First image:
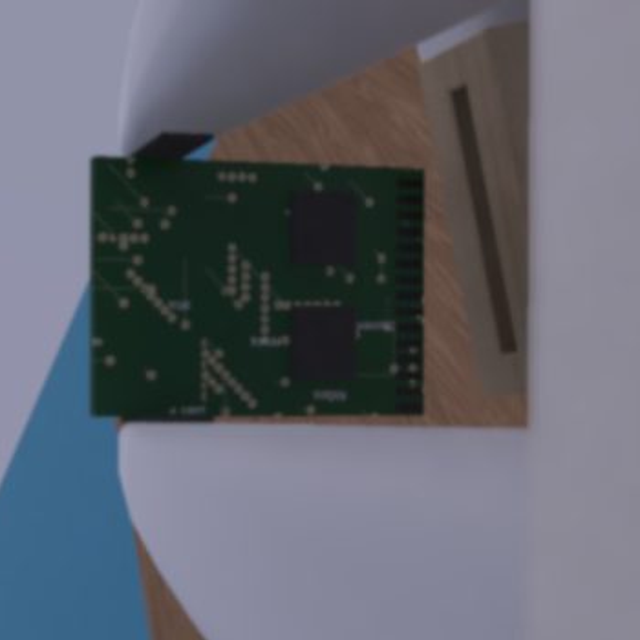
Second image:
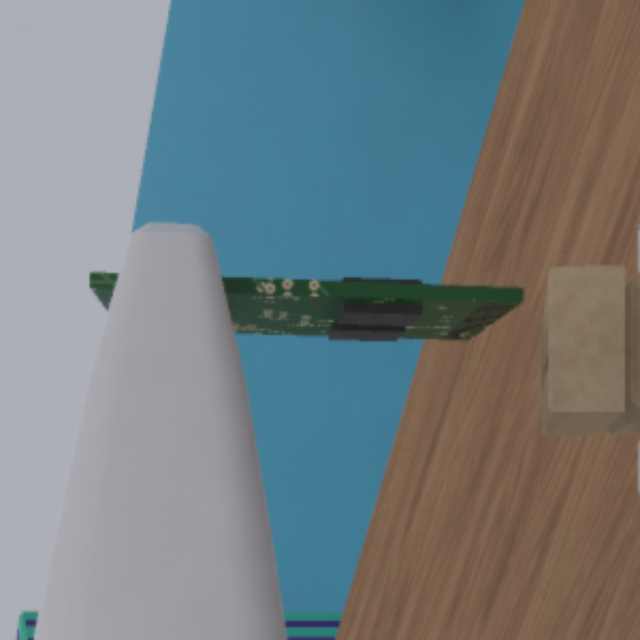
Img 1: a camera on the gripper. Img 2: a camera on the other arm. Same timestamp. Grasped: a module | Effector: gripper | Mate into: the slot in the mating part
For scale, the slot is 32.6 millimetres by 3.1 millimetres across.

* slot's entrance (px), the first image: (481, 222)
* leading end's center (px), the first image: (421, 293)
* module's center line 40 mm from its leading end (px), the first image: (117, 287)
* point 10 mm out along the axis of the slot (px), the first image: (408, 238)
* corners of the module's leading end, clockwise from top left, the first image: (418, 171), (425, 168), (424, 415), (417, 415)
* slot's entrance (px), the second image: (544, 364)
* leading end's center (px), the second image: (494, 316)
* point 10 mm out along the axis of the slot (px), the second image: (452, 365)
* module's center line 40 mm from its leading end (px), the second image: (137, 305)
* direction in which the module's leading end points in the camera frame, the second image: [0.99, 0.01, 0.14]
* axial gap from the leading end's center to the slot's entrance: 6 mm
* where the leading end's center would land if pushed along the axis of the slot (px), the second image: (543, 316)
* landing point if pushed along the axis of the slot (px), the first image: (460, 284)
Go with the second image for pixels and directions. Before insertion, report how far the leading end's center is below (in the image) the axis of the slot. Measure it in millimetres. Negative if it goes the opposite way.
-5
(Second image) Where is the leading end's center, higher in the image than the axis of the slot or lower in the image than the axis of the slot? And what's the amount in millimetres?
higher, 5 mm
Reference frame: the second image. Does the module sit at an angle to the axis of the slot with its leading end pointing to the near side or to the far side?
far side
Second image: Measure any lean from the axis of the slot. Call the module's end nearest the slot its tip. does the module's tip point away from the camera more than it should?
yes
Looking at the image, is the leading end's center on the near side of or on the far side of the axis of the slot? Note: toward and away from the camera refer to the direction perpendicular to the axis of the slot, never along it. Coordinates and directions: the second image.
far side
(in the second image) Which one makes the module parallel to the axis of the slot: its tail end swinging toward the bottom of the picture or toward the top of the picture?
down
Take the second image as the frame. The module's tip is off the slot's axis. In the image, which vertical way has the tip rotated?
Down
